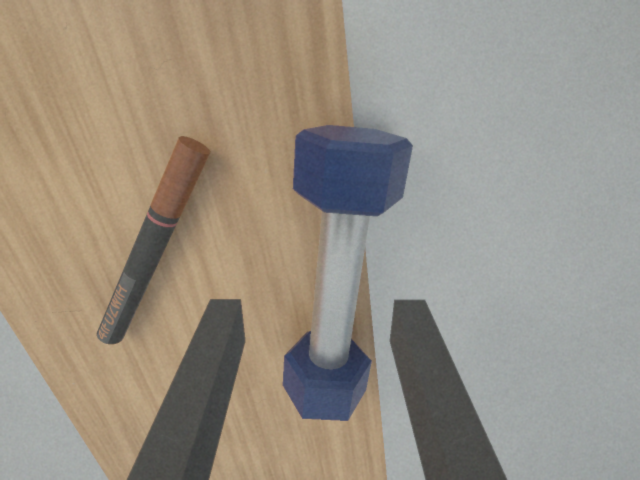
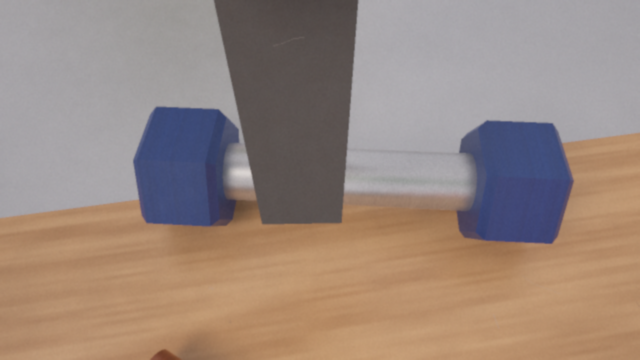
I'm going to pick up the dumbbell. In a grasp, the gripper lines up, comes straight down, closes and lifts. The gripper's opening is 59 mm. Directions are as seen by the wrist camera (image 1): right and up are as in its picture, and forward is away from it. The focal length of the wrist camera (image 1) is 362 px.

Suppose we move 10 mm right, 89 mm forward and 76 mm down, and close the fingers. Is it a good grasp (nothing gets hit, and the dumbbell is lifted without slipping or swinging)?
No
